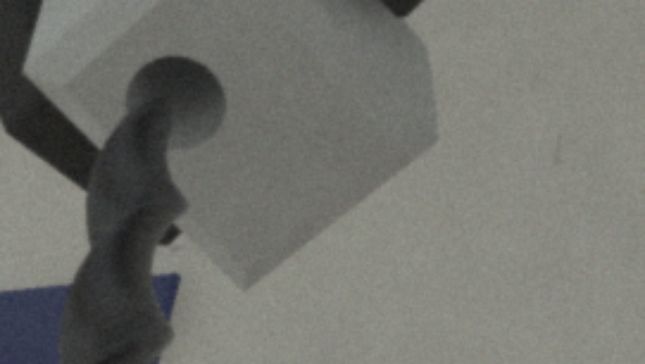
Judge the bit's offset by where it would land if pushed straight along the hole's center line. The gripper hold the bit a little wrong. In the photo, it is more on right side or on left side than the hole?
Left side
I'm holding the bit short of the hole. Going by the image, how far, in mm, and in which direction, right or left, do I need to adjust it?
1.9 mm, right
